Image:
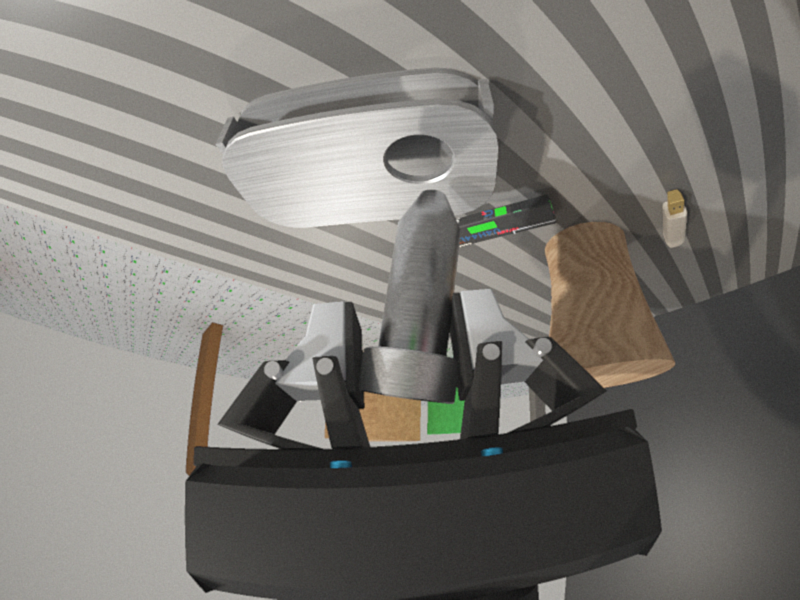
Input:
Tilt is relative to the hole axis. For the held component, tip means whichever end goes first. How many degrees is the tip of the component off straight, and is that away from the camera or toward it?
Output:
8°, toward the camera
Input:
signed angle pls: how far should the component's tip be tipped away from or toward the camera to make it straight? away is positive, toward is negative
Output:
+8°
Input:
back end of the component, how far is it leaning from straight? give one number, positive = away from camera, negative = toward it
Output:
+8°
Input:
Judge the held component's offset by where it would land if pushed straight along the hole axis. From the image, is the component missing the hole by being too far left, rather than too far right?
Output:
No
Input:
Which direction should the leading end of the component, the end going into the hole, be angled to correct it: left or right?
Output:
left
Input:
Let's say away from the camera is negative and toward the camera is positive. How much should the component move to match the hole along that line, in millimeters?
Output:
+7.8 mm
